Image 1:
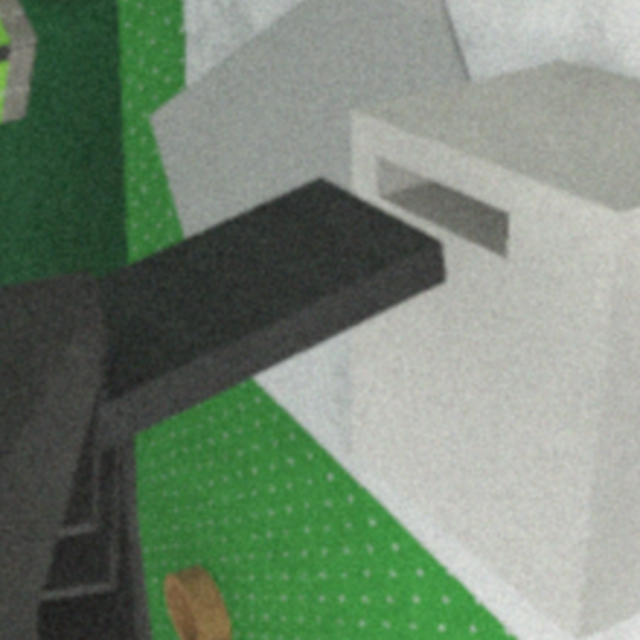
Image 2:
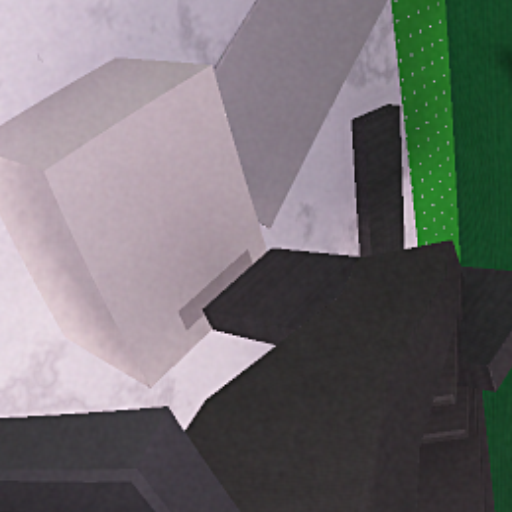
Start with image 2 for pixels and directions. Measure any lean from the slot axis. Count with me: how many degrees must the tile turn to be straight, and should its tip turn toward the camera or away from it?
8 degrees, toward the camera.

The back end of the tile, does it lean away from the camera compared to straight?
No

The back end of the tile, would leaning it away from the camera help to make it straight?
Yes

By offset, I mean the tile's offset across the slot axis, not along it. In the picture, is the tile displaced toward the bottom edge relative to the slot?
No

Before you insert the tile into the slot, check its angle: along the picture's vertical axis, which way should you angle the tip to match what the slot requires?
Up
